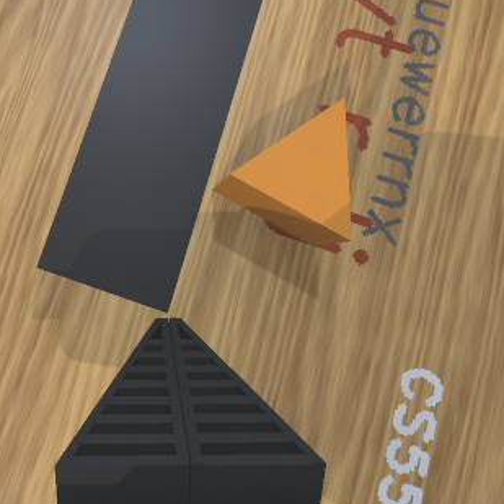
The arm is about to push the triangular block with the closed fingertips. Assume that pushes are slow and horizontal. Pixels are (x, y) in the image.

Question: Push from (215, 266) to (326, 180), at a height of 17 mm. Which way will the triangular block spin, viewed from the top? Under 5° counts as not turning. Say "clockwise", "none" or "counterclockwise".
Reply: counterclockwise
